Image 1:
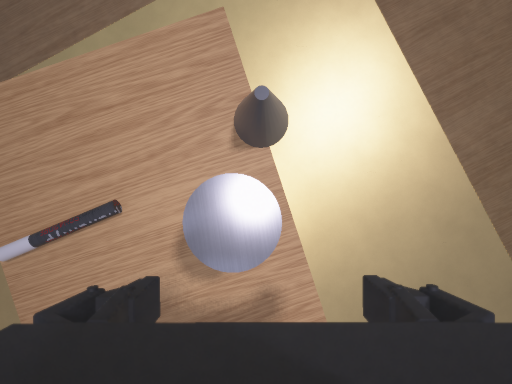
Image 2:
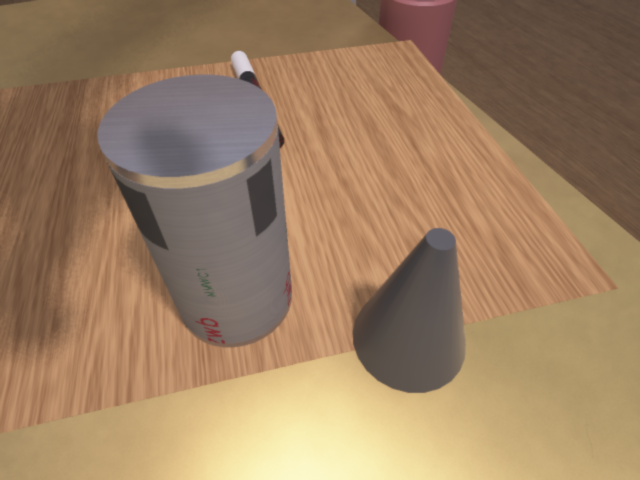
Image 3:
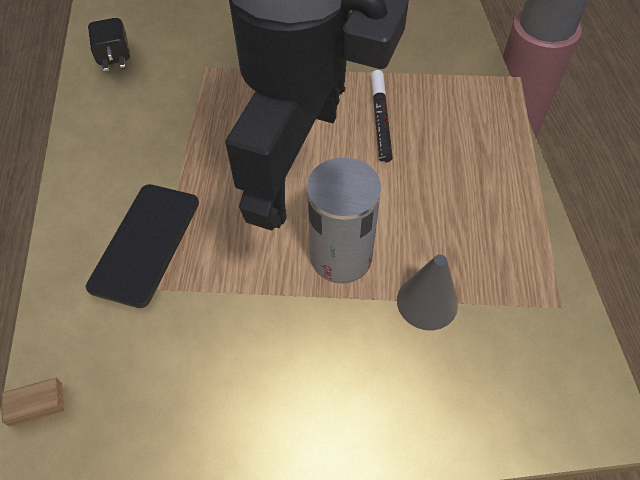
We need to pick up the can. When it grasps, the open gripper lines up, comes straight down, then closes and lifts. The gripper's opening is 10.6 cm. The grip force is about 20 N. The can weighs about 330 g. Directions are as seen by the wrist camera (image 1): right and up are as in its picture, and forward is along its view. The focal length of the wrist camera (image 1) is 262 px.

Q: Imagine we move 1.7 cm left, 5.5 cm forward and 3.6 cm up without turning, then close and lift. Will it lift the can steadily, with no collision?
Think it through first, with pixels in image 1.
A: Open fingertips: [164, 217] and [308, 216]
Their height above the table: 10.3 cm
Way in: clear.
The fingers overlap it by 1.9 cm from their tips.
Width at the pads: 6.5 cm
Once gripped, the pads press on it head-on.
Weight: about 330 g
Center of mass: [239, 214], 0.2 cm horizontally from the middle of where it's gripped
The pads can hold that.
Answer: Yes.

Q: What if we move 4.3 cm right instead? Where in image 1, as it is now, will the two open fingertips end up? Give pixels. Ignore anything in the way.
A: [241, 296] and [444, 295]

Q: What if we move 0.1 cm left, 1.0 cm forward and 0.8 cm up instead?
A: [164, 275] and [352, 274]
